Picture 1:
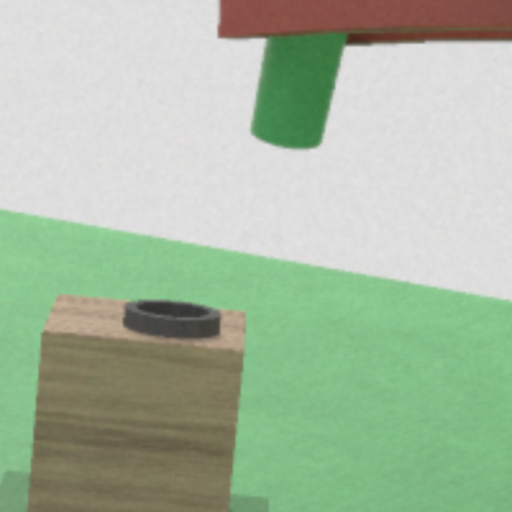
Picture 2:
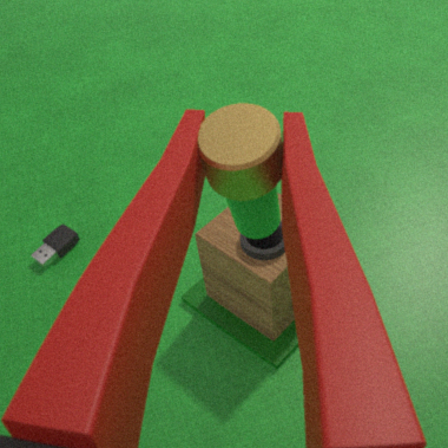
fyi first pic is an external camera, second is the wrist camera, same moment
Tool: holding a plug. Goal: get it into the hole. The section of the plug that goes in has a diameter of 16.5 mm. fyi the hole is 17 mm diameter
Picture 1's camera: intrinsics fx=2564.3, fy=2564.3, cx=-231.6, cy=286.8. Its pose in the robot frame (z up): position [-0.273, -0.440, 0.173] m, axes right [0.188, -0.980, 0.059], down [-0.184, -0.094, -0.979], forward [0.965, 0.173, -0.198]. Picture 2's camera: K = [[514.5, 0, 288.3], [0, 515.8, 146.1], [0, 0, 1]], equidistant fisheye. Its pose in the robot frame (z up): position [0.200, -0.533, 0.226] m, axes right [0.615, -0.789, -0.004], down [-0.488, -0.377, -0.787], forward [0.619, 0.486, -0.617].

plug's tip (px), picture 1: (286,135)
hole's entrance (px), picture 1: (172,309)
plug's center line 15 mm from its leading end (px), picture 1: (299,70)
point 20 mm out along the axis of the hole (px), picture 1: (180,224)
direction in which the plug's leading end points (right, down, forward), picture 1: [-0.10, 0.90, 0.43]
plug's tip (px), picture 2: (257,218)
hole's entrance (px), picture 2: (264,234)
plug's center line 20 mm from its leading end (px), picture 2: (249,184)
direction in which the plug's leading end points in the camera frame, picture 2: [0.07, 0.62, 0.78]
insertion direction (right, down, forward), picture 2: [0.00, 0.79, 0.62]
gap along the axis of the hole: 45.6 mm
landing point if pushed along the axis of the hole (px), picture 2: (263,297)
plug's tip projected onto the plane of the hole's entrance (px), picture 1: (265,341)

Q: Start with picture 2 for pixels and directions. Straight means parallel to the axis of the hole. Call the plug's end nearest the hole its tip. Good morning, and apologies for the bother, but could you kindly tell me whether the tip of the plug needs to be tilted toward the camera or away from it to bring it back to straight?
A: Toward

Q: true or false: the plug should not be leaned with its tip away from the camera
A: true

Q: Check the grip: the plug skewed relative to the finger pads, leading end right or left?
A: right

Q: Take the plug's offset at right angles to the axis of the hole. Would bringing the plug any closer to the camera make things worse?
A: Yes

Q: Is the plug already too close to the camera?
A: Yes

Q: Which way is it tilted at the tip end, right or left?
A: right

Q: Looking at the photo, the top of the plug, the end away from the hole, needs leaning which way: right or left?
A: right

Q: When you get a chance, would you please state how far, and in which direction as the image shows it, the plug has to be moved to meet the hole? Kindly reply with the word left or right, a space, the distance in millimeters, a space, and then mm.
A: right 2.3 mm

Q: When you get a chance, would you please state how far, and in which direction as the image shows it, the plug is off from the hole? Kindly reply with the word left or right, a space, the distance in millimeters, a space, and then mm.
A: left 2.3 mm

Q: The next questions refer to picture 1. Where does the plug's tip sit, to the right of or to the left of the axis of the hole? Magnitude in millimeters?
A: 21.1 mm right

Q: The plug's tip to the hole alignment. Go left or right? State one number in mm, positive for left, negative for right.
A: 21.1
